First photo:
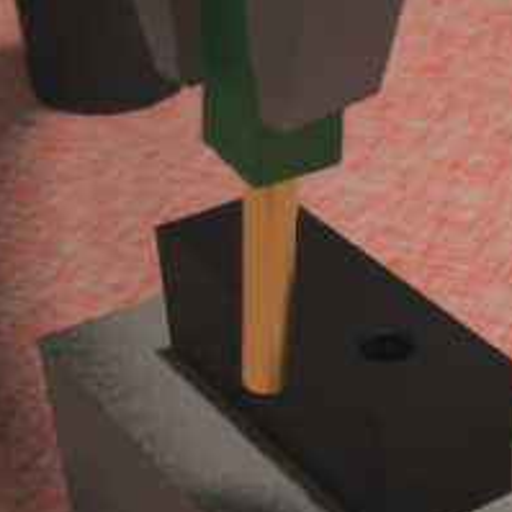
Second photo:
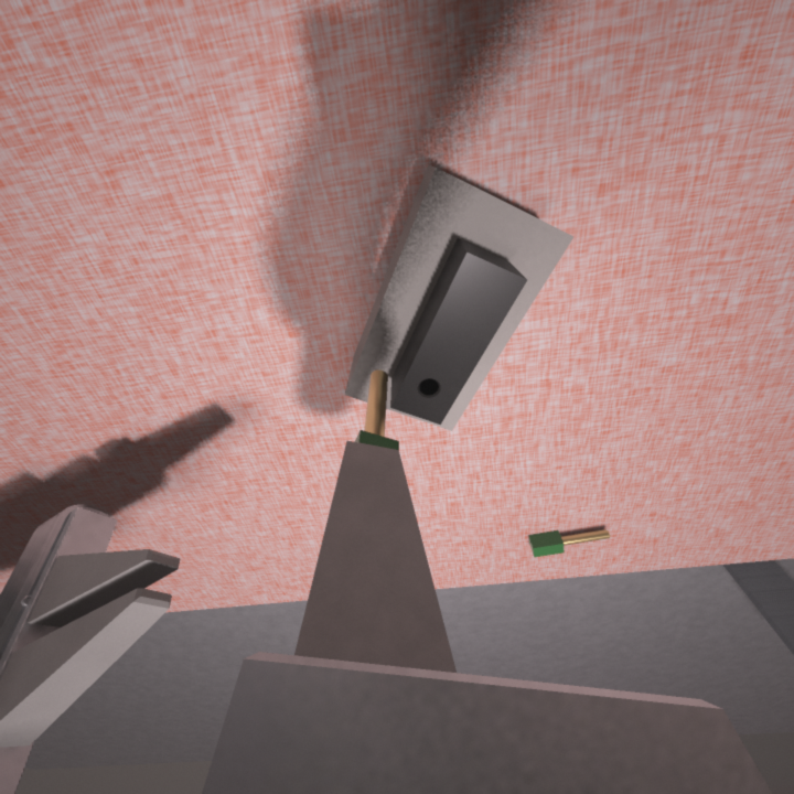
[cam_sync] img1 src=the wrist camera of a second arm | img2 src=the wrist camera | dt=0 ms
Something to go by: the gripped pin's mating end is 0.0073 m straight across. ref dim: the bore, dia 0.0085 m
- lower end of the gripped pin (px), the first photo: (266, 383)
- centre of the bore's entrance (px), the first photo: (386, 344)
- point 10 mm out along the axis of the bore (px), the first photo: (384, 290)
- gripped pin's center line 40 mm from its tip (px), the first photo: (271, 152)
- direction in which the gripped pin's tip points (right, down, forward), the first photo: [-0.09, 0.74, 0.67]
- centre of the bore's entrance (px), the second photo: (429, 388)
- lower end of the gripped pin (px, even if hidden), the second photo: (379, 375)
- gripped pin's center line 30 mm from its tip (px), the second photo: (374, 426)
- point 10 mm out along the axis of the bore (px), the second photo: (430, 401)
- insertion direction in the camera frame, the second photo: [0.00, -0.54, 0.84]
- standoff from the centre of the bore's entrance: 2.4 mm
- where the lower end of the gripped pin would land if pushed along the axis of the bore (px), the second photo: (379, 372)
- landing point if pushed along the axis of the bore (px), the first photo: (267, 396)
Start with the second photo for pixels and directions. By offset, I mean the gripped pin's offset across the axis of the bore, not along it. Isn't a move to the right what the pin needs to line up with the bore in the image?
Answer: Yes
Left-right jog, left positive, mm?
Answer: -21.1 mm
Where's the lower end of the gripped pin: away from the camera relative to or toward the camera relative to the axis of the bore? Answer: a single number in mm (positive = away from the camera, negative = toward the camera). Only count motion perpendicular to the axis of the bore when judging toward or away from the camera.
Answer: -8.3
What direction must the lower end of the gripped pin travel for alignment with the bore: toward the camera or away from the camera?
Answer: away
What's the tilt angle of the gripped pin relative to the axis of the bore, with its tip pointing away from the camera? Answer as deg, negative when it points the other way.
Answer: -7
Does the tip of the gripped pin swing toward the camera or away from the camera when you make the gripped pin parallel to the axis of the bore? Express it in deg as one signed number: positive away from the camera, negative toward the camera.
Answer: 7
